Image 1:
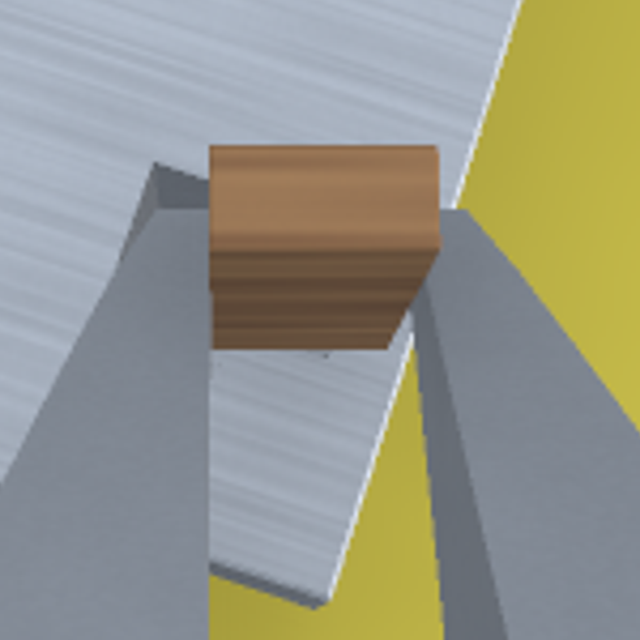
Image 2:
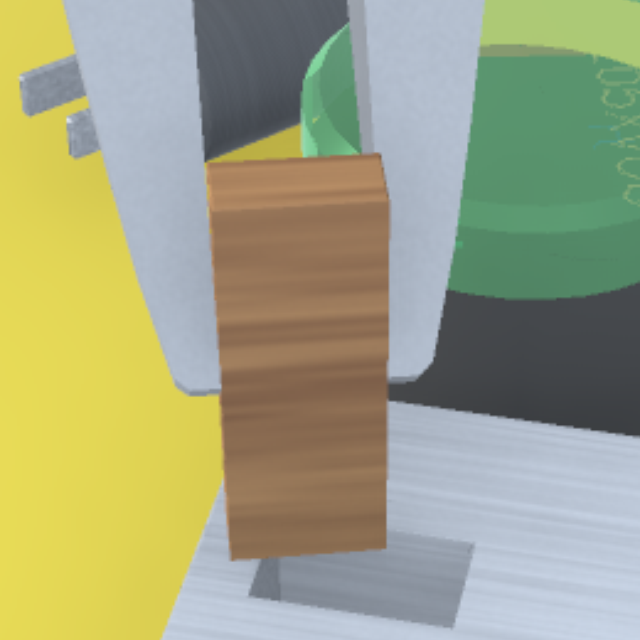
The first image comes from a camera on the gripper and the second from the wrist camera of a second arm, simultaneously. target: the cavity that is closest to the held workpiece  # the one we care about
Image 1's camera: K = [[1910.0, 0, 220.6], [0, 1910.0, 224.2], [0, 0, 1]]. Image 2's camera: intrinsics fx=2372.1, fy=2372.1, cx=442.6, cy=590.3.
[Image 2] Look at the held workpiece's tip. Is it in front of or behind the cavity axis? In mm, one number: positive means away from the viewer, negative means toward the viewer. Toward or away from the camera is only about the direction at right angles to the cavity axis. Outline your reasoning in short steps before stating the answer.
Bottom at [305, 531], cavity at [363, 569]
Gap along the axis ≈ 1.2 mm
Pushed straight in, it lands at [305, 540]
Its miss has a component of 29.8 px away from the viewer
Scale that way ≈ 6.77 px/mm
Offset = 29.8 / 6.77 = 4.4 mm
Answer: 4.4
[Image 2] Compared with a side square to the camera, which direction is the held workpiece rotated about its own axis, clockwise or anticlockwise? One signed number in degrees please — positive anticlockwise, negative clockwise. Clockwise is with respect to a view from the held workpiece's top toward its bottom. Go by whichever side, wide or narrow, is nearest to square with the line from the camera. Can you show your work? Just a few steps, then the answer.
Across its bottom, its midline runs from [228, 537] to [382, 525]
Square to the camera, that would run from [228, 533] to [382, 529]
So it's rolled about 4° anticlockwise
Answer: 4
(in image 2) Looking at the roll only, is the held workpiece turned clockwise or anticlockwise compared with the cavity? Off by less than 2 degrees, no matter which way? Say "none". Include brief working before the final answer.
Across its bottom, its midline runs from [228, 537] to [382, 525]
Matched to the cavity, that would run from [230, 520] to [381, 543]
So it's rolled about 19° anticlockwise
Answer: Anticlockwise
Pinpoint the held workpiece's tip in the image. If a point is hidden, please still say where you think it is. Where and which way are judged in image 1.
[299, 309]
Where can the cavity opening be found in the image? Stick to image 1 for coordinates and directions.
[239, 259]
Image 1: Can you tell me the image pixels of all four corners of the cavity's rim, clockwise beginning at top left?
[153, 161], [368, 232], [326, 359], [108, 286]
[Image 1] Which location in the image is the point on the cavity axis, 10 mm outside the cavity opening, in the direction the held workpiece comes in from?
[240, 236]
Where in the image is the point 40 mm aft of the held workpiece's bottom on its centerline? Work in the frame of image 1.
[321, 209]
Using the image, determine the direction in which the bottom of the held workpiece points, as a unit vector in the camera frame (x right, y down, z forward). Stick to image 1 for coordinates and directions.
[0.00, 0.22, 0.98]
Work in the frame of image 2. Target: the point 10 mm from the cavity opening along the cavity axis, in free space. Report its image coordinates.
[363, 498]
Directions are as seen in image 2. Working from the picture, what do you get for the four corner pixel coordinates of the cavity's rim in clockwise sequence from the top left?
[277, 512], [476, 543], [453, 628], [247, 596]
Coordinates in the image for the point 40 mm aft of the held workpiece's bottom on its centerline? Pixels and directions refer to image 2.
[298, 216]
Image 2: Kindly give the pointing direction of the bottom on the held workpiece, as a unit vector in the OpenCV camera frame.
[-0.02, 0.70, 0.71]
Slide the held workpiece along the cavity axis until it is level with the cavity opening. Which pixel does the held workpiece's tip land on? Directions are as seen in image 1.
[298, 311]
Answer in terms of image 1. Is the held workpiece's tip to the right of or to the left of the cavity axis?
Right
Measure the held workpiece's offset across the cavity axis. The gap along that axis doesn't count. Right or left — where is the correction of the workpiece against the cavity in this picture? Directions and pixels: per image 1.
Left
